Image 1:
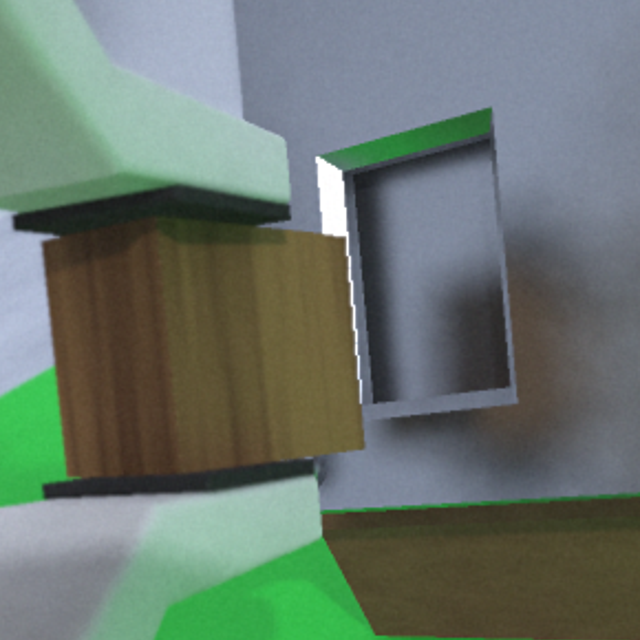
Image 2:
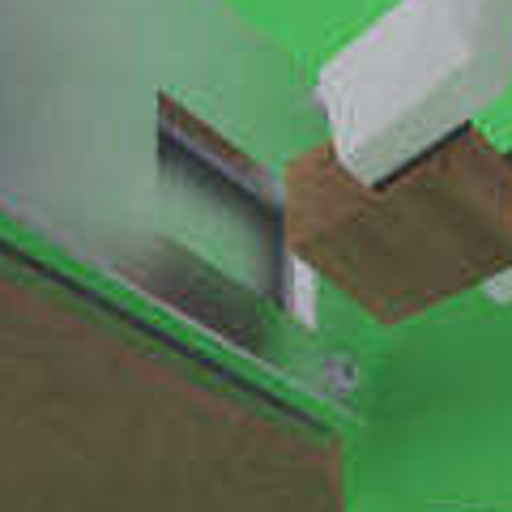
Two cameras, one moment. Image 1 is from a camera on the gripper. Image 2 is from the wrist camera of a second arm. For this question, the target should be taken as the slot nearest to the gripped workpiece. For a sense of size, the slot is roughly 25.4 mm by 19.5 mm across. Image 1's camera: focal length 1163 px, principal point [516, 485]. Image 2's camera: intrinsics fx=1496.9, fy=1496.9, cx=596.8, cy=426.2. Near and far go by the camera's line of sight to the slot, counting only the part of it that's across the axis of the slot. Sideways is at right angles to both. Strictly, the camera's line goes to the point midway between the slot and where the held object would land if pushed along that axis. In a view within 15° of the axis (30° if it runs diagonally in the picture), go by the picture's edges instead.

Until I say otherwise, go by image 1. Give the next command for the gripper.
Swing the gripped workpiece's tail end 2 deg toward the top of the picture, pivoting on its leading end. Move the gripped workpiece 0.85 cm toward the top of the picture and 0.55 cm to the near side. Then slide it straight in.
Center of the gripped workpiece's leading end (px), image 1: [299, 349]
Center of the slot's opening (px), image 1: [412, 273]
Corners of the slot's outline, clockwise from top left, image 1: [330, 169], [478, 129], [500, 387], [351, 405]
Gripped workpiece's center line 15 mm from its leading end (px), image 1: [182, 352]
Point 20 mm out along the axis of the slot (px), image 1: [272, 256]
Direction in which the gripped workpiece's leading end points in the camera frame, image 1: [0.53, -0.11, 0.84]
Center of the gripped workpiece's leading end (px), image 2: [336, 247]
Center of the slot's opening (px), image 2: [238, 212]
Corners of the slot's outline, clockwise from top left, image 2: [167, 105], [300, 202], [306, 314], [166, 223]
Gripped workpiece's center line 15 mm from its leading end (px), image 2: [431, 198]
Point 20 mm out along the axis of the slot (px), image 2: [356, 143]
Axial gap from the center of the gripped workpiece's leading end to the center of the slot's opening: 1.02 cm
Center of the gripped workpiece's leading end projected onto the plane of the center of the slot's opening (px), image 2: [277, 279]
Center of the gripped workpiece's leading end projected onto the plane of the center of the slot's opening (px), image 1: [366, 352]
